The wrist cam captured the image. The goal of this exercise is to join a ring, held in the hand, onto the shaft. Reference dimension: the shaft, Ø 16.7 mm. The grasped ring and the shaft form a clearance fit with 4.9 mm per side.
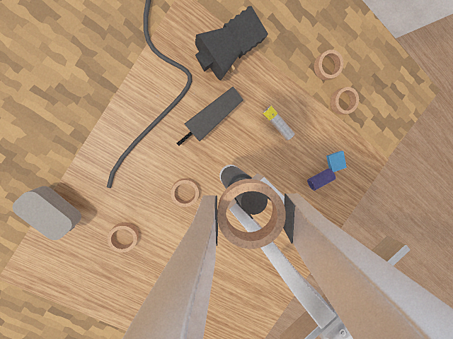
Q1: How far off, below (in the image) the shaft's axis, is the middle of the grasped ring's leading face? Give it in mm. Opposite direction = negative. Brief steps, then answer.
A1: Leading end at (249, 209), shaft at (254, 201)
Gap along the axis ≈ 11.7 mm
Pushed straight on, it lands at (244, 204)
Its miss has a component of 2.2 px down in the image
Scale that way ≈ 1.59 px/mm
Offset = 2.2 / 1.59 = 1.4 mm
=> 1.4

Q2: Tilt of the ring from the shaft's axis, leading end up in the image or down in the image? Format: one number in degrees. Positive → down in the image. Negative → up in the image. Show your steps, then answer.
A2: Leading end at (249, 209)
10 mm back along its center line: (251, 215)
If it were straight, that would be at (253, 215)
The difference has a component of 0.1 px up in the image
At about 1.85 px/mm, that's 0.1 / 1.85 = 0.1 mm
Its back end leans asin(0.1 / 10) = 1° that way, so its leading end points down in the image
=> 1

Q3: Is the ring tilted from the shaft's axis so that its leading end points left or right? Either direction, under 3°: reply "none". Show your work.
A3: Leading end at (249, 209)
10 mm back along its center line: (251, 215)
If it were straight, that would be at (253, 215)
The difference has a component of 2.0 px left
At about 1.88 px/mm, that's 2.0 / 1.88 = 1.1 mm
Its back end leans asin(1.1 / 10) = 6° that way, so its leading end points right
=> Right
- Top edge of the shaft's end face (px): (254, 188)
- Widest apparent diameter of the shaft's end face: 27 px
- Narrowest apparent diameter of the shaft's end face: 26 px
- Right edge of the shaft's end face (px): (267, 201)
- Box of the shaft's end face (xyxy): [241, 188, 267, 214]
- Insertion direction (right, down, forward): [-0.12, -0.13, 0.98]
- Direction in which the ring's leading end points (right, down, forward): [-0.02, -0.12, 0.99]
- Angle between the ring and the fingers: 7°
